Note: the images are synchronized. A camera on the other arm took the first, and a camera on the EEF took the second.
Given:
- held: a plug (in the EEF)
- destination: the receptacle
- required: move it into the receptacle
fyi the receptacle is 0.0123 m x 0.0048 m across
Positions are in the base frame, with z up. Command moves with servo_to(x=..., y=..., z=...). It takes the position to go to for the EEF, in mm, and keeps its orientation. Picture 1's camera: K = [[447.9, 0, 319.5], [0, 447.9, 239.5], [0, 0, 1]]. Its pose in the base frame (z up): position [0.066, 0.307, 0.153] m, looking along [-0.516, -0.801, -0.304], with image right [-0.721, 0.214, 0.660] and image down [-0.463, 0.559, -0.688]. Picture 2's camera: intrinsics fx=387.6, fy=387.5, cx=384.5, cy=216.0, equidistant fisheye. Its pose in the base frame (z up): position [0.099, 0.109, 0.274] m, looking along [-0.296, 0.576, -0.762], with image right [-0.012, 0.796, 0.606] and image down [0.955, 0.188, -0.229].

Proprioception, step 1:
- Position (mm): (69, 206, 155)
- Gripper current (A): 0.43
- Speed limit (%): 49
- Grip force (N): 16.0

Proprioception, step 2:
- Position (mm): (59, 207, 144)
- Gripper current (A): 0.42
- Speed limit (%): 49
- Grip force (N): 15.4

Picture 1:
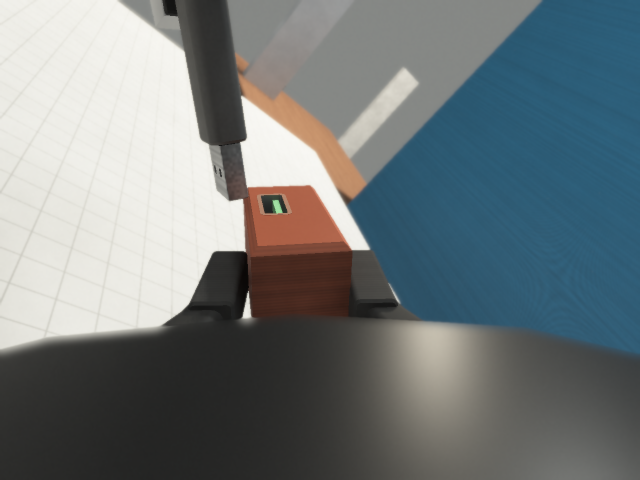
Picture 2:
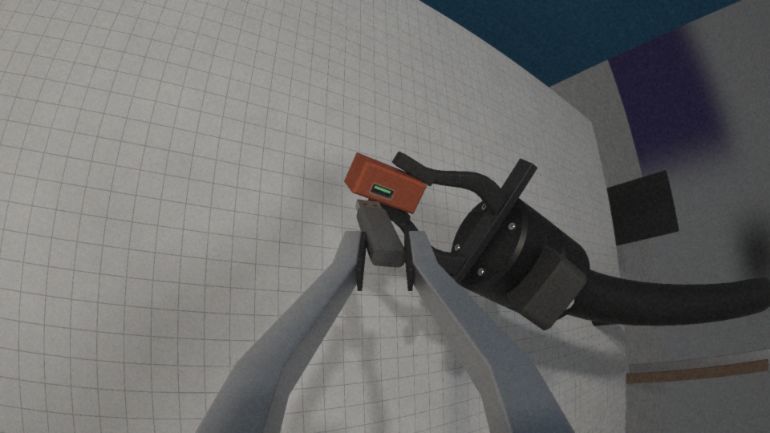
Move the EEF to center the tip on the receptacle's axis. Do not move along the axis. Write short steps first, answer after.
Now at (59, 207, 144)
Move by (-6, 5, 6)
x: 59 - 6 = 53
y: 207 + 5 = 212
z: 144 + 6 = 150
Final answer: servo_to(x=53, y=212, z=150)
